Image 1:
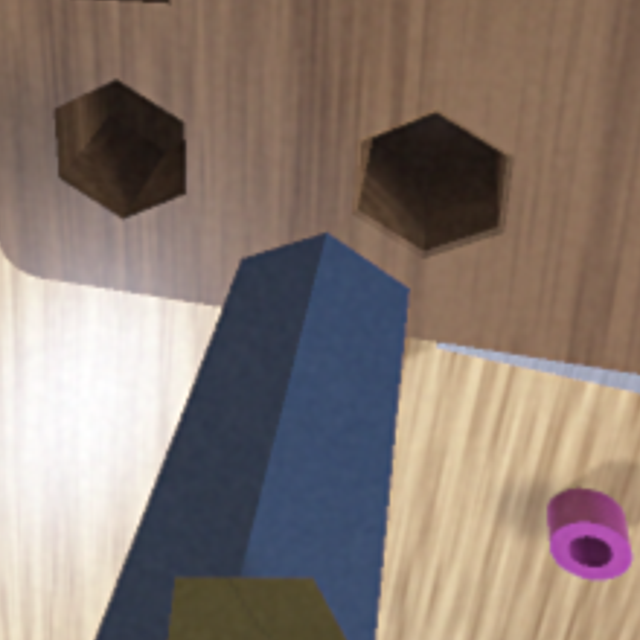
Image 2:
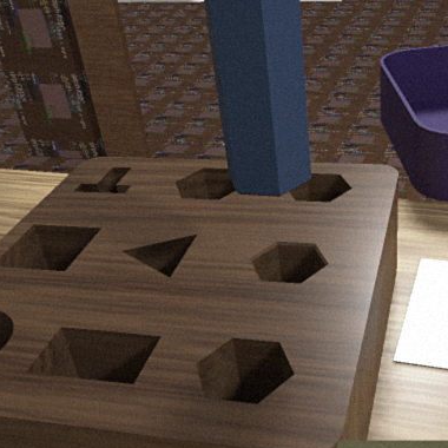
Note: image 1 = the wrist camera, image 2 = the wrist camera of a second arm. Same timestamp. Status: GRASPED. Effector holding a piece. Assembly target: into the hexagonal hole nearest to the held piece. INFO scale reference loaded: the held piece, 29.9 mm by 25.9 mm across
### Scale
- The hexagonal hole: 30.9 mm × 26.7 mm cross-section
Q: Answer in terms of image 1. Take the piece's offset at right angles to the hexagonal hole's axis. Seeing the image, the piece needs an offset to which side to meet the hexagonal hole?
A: The right
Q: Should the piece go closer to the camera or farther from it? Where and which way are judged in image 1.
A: Closer
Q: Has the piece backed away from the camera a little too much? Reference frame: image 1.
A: Yes
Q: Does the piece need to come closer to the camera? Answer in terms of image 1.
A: Yes.
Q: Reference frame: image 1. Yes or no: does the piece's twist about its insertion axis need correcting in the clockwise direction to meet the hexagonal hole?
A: No
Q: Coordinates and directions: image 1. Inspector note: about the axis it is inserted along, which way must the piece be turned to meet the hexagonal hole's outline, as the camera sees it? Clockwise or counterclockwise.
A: counterclockwise
